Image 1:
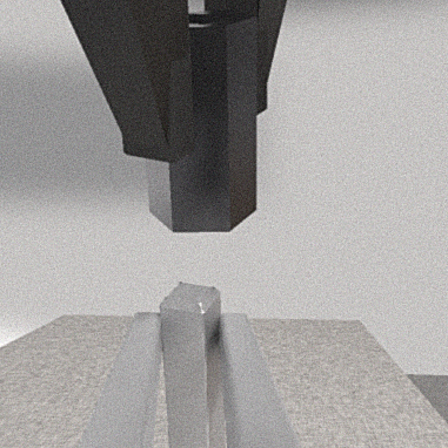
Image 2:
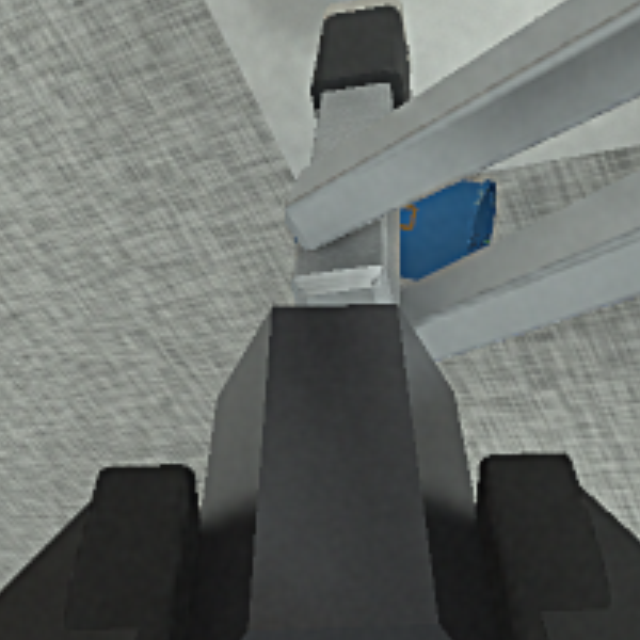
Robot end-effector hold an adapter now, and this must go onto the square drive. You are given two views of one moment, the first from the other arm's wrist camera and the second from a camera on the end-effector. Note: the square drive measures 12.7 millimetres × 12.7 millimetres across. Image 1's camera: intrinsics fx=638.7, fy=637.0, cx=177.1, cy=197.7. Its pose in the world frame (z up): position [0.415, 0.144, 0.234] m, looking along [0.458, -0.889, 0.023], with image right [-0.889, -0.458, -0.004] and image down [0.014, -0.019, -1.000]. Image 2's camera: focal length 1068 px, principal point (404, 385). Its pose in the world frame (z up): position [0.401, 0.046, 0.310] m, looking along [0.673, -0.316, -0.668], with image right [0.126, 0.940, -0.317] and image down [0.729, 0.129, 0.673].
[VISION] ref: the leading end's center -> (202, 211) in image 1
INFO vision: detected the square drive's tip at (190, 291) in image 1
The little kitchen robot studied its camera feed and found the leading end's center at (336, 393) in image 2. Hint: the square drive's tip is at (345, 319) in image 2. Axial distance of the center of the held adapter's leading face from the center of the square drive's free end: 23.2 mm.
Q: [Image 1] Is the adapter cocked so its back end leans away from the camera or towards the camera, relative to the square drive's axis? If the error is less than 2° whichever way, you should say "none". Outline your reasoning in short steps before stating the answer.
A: If it were straight, the adapter would be seen about 69° from end-on
It's seen about 65° from end-on
Its back end leans 69 - 65 = 4° towards the camera, so its leading end points away from the camera
Final answer: Towards
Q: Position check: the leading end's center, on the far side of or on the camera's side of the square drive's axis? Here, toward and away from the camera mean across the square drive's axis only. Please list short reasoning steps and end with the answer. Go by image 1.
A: Image 1: leading end at (202, 211), square drive at (190, 291)
Image 2: leading end at (336, 393), square drive at (345, 319)
Let g be the gap along the axis, d the offset away from image 1's camera, and s the offset to the right in image 1
s ≈ 4.2 mm
In image 1 it looks 19.2 mm out along the axis: 0.89 g + 0.46 d - 0.01 s = 19.2
In image 2 it looks -0.3 mm across the axis (right is positive): -0.79 d - 0.62 s = -0.3
Solving: g = 23.1 mm, d = -2.9 mm
Final answer: Camera's side
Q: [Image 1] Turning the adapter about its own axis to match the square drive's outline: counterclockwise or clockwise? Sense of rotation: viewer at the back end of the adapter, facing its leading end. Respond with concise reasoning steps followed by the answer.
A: Across its leading end, its midline runs from (164, 203) to (244, 221)
Matched to the square drive, that would run from (160, 206) to (247, 218)
So it's rolled about 10° clockwise
Final answer: Counterclockwise
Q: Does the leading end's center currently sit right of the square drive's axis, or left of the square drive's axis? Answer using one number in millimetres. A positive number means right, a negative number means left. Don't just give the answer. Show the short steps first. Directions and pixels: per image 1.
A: Leading end at (202, 211), square drive at (190, 291)
Gap along the axis ≈ 23.2 mm
Pushed straight on, it lands at (206, 296)
Its miss has a component of 16.1 px right
Scale that way ≈ 3.87 px/mm
Offset = 16.1 / 3.87 = 4.2 mm
Final answer: 4.2
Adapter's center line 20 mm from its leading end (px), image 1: (199, 134)
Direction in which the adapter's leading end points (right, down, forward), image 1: [0.05, 0.91, 0.40]
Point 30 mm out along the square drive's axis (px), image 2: (333, 467)
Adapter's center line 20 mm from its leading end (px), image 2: (339, 510)
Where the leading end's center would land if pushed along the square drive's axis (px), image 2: (345, 286)
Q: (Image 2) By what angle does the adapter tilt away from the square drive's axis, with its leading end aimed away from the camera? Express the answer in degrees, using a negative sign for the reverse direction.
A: 3
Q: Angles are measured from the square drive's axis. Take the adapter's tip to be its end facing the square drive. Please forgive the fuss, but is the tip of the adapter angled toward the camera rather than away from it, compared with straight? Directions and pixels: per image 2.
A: No
